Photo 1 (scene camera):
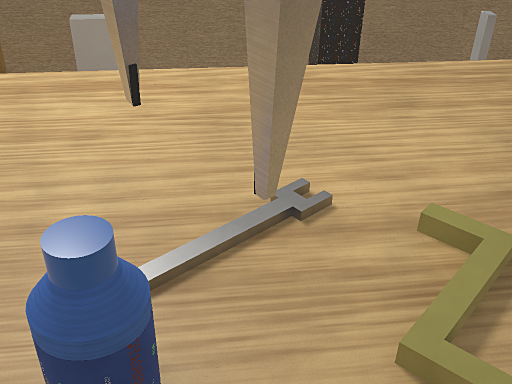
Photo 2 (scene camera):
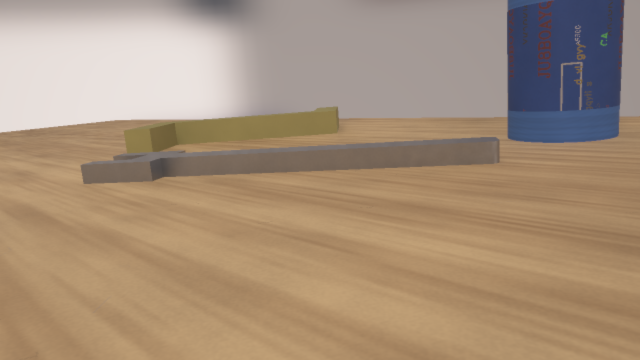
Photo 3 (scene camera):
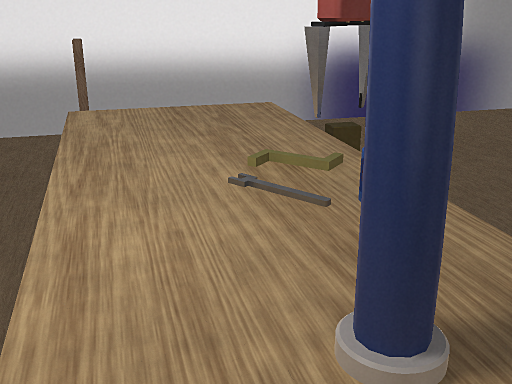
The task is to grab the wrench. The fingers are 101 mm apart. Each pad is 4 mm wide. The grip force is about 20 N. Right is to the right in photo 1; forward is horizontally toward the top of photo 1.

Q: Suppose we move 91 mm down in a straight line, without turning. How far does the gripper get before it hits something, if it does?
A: All the way
